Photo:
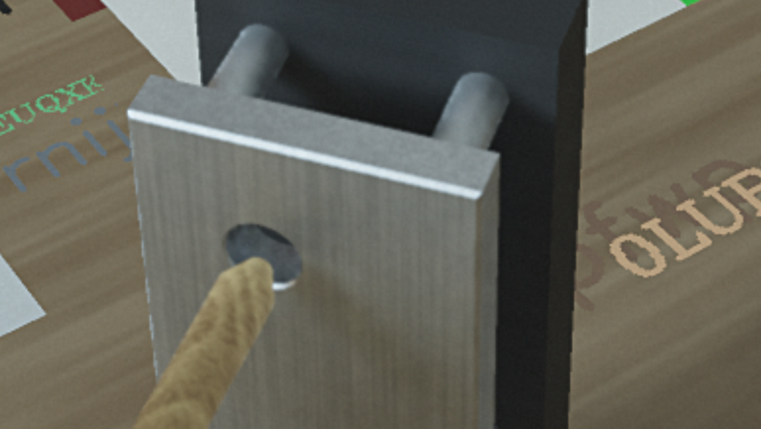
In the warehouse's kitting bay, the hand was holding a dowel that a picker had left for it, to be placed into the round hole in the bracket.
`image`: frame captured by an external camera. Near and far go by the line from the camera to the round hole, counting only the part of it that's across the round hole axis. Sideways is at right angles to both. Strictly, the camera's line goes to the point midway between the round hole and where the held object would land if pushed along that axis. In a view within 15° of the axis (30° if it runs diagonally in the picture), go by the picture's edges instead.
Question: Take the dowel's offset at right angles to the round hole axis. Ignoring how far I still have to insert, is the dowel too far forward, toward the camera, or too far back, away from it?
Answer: It's too far forward.
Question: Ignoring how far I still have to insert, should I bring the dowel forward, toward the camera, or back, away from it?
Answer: I should bring it back.
